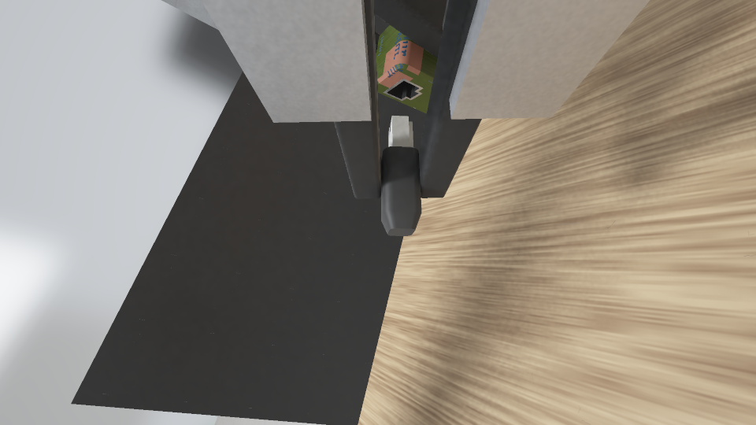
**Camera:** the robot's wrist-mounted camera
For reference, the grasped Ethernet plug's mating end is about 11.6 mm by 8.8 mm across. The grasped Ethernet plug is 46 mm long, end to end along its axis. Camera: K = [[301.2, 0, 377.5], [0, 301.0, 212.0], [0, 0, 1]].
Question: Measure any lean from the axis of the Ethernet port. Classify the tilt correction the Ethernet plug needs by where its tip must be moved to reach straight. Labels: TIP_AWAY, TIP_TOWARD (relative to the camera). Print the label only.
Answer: TIP_TOWARD

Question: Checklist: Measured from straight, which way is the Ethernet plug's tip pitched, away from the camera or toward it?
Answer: The tip is pitched 13° away from the camera.

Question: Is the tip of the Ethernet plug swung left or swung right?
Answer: It's swung left.

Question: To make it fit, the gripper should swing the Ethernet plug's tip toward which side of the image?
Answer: Right

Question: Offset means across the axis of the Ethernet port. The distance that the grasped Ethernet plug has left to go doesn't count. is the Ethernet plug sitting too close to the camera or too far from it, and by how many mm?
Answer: too far from the camera, 7.6 mm

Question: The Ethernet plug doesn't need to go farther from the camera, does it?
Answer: No, it doesn't.

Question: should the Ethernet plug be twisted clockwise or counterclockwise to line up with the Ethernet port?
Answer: clockwise

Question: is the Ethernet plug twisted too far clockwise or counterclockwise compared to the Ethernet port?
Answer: counterclockwise
